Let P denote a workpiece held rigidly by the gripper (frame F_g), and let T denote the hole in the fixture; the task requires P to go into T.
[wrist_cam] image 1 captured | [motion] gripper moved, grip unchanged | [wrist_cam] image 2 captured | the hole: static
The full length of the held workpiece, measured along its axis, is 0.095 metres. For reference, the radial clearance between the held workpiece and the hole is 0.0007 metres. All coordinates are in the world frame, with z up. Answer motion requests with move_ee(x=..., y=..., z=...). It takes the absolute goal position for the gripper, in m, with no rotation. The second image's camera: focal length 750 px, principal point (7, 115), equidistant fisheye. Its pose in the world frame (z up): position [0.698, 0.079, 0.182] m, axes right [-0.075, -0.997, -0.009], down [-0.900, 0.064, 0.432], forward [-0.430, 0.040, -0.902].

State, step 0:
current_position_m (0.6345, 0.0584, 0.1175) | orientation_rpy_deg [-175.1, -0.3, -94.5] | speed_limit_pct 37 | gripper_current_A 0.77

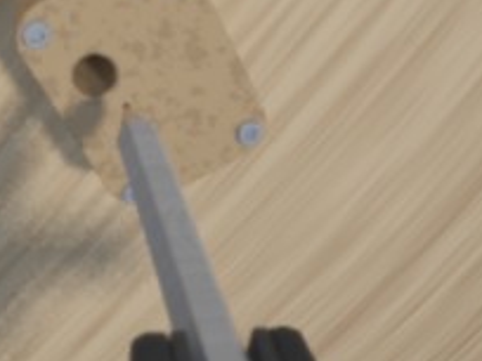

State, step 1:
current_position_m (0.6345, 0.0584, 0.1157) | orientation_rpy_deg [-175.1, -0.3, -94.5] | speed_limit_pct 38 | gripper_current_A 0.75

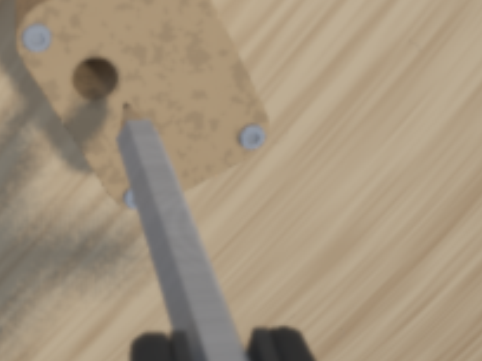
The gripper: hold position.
move_ee(x=0.6345, y=0.0584, z=0.1157)

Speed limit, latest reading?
38%

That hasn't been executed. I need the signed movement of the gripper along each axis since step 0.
(0.0000, 0.0000, -0.0018)
